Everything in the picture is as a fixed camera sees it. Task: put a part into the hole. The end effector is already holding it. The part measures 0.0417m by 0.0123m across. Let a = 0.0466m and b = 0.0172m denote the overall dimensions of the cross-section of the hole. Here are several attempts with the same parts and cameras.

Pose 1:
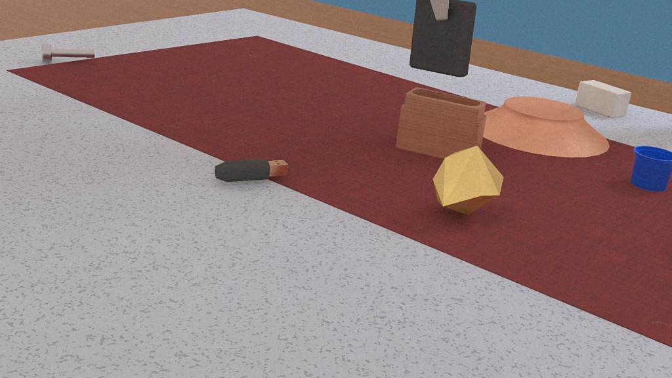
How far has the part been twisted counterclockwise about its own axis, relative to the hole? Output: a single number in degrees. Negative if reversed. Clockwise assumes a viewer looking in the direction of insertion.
-11.9
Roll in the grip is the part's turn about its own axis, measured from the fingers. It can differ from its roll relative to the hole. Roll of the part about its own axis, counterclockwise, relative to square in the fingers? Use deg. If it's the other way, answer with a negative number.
-20.6
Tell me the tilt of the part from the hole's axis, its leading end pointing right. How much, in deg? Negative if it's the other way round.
1.9
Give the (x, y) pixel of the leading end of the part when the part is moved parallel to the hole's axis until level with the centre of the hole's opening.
(434, 95)
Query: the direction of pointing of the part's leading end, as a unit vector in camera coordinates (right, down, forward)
[-0.08, 0.94, 0.32]

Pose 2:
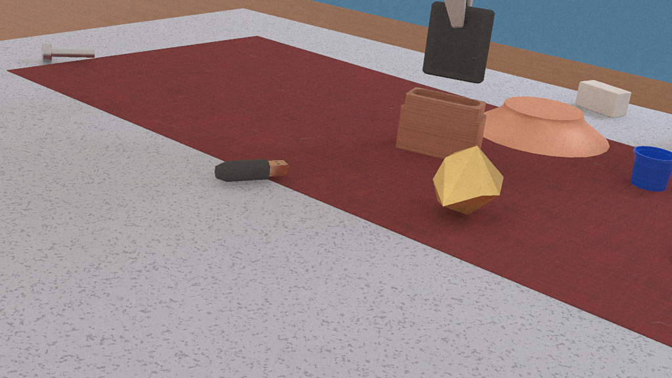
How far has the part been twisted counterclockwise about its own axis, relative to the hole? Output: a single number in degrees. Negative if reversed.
2.0
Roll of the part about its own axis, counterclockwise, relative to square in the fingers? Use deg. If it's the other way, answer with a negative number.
-2.0
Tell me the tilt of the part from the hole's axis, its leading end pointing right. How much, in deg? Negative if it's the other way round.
0.3
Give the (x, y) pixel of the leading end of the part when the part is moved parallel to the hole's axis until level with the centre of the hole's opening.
(449, 95)
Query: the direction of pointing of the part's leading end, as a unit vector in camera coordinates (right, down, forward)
[-0.10, 0.93, 0.36]

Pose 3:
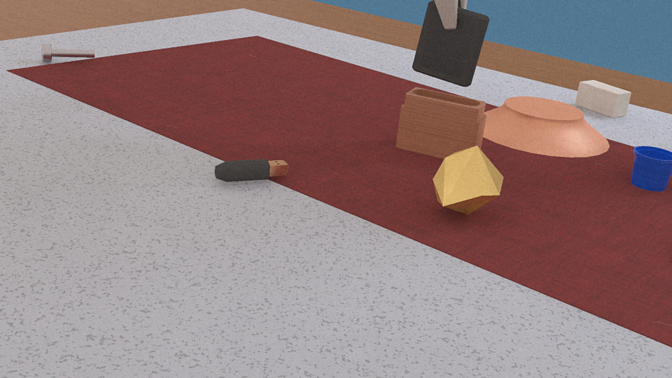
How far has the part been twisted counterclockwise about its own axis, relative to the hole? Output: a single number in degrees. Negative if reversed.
-0.4
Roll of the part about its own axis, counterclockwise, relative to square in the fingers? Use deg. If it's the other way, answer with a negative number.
-0.4
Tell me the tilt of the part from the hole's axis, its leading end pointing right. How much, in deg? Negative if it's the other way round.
-6.2
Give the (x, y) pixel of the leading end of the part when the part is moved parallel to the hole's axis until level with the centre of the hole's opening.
(438, 93)
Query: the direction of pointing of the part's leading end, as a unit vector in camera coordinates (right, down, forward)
[-0.21, 0.89, 0.40]

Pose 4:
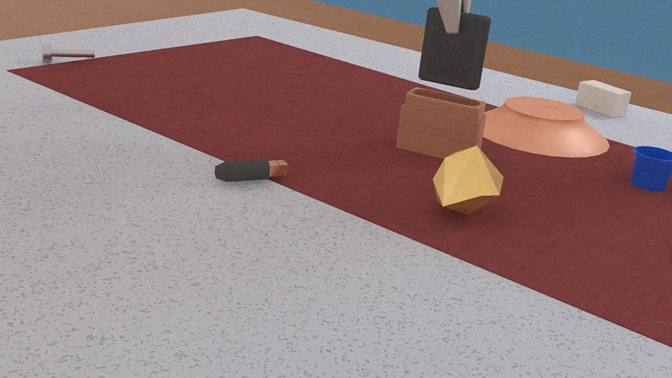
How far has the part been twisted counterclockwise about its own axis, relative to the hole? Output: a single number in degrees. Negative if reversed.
0.0
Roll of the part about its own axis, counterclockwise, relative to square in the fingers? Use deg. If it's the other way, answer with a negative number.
0.0
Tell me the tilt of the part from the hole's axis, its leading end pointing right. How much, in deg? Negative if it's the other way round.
0.0
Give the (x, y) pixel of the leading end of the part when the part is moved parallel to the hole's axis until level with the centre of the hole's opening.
(446, 97)
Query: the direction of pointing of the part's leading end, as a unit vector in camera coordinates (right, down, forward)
[-0.11, 0.92, 0.37]

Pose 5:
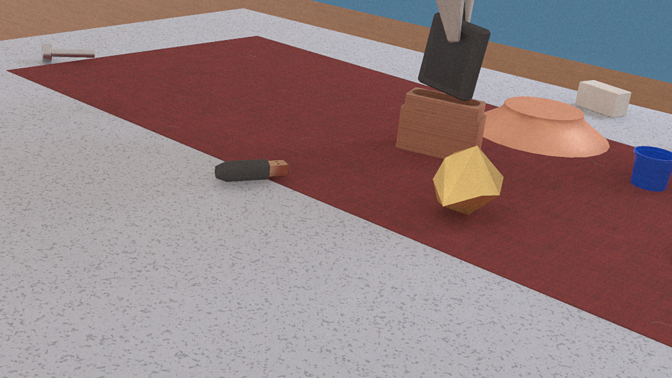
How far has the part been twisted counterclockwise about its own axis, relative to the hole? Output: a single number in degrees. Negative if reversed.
-17.7
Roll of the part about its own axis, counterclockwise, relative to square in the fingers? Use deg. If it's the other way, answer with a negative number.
-19.4
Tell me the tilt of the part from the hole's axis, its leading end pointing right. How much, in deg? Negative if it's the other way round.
-6.0
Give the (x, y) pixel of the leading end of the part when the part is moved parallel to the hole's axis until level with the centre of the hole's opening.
(443, 96)
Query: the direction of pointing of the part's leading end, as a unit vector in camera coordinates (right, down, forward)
[-0.20, 0.89, 0.41]

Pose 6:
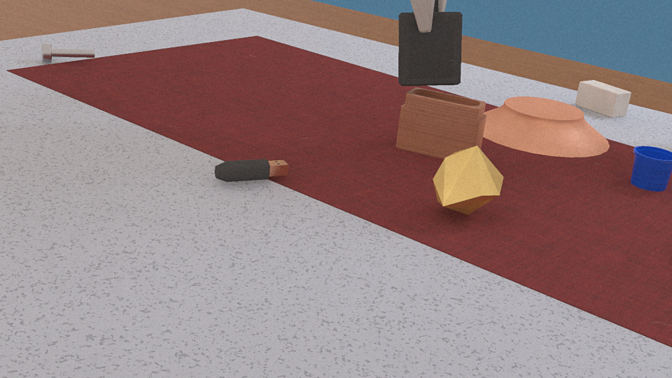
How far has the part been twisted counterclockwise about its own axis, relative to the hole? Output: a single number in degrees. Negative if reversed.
25.7
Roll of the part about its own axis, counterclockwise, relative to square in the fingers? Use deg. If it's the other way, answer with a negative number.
25.0
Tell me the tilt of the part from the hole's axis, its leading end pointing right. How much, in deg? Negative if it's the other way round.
7.5
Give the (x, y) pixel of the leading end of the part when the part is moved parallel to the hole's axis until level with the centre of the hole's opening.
(427, 93)
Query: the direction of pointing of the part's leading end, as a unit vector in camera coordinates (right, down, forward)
[0.01, 0.96, 0.28]

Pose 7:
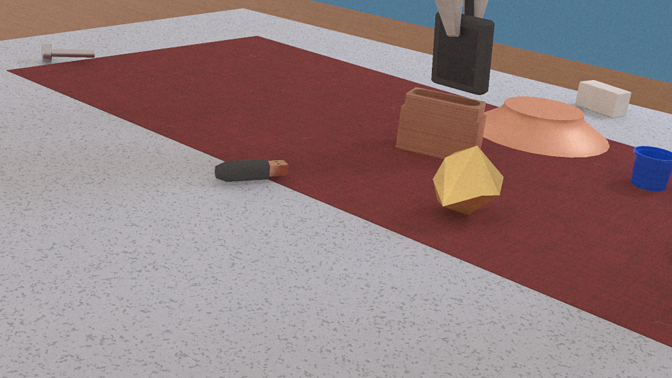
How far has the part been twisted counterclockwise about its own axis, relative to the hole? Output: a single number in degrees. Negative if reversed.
-17.6
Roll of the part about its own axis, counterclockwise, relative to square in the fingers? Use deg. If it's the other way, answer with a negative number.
4.5
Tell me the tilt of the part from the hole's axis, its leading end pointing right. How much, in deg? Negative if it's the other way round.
4.4
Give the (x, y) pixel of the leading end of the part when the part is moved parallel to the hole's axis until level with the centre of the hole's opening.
(457, 99)
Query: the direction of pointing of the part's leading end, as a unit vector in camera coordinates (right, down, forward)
[-0.02, 0.90, 0.44]

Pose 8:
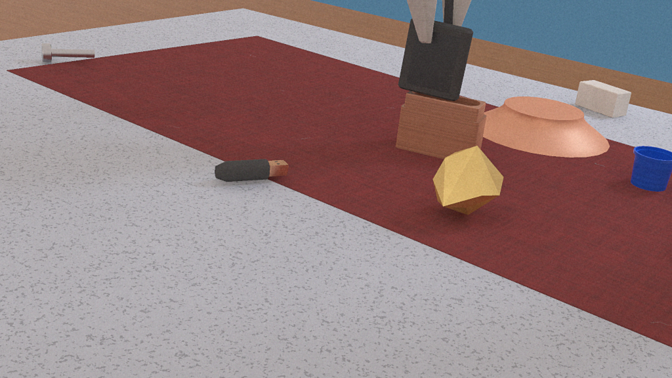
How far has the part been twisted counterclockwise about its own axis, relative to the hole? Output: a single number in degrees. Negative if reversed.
5.1
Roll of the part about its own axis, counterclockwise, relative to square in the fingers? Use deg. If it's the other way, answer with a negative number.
30.5
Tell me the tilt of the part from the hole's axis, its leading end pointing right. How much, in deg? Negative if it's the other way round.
-3.0
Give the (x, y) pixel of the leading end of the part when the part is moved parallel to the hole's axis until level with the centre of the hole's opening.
(427, 95)
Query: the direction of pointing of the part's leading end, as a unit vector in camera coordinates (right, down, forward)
[-0.16, 0.91, 0.38]
